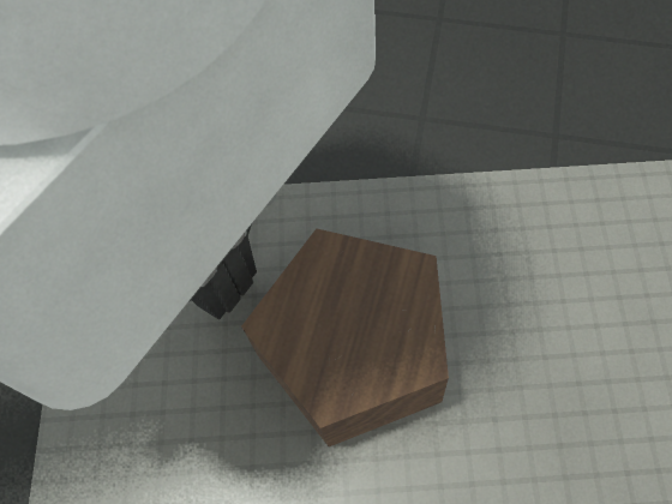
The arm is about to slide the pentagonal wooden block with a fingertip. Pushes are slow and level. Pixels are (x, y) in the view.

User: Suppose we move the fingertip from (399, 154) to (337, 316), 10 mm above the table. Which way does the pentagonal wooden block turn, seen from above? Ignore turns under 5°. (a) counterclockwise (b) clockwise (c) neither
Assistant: a
